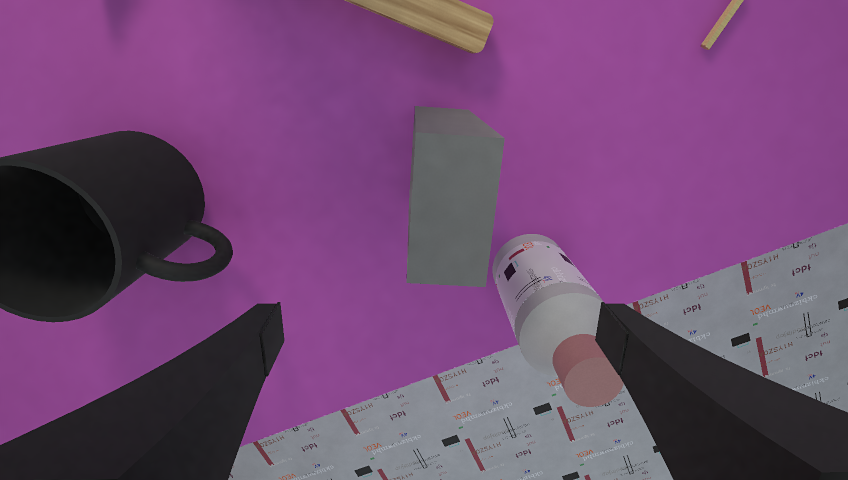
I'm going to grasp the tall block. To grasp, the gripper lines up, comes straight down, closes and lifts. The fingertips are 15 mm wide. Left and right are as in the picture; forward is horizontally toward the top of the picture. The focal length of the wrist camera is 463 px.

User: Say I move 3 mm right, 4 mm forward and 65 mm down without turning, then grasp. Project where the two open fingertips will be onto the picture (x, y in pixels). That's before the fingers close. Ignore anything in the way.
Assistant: (325, 243) and (554, 243)

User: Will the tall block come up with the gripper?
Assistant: Yes.

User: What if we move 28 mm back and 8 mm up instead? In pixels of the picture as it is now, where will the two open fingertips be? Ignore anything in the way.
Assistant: (285, 406) and (596, 404)

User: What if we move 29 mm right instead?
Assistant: (367, 320) and (679, 320)

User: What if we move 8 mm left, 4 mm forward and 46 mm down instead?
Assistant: (292, 259) and (542, 259)

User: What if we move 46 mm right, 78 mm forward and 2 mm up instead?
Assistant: (417, 77) and (796, 82)

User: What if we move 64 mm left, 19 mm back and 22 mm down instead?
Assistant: (140, 335) and (413, 335)

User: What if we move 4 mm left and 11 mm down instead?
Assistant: (278, 305) and (574, 305)

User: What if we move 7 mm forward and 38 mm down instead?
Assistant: (305, 259) and (565, 259)

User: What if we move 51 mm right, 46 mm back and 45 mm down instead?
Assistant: (429, 356) and (657, 355)
